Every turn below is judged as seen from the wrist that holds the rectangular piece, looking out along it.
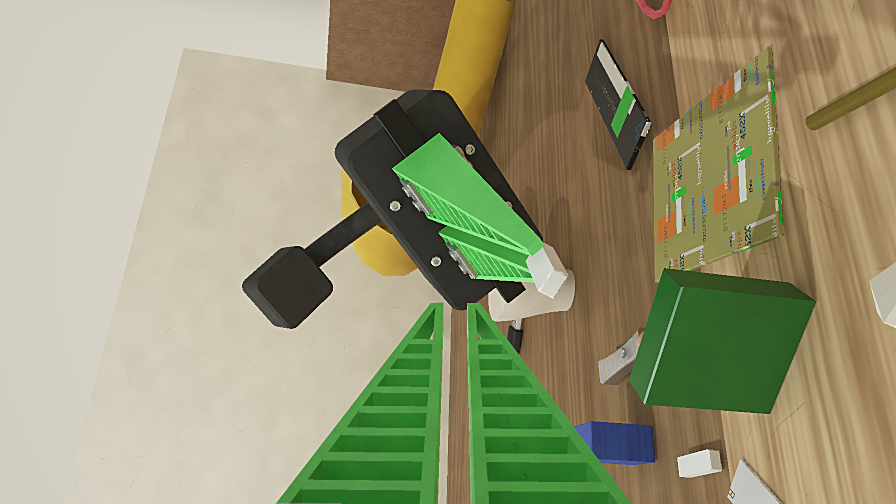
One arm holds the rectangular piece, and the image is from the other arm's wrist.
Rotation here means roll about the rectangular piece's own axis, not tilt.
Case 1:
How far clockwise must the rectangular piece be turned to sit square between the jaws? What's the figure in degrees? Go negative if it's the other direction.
-27.7

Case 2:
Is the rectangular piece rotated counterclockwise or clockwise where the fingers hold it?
Clockwise
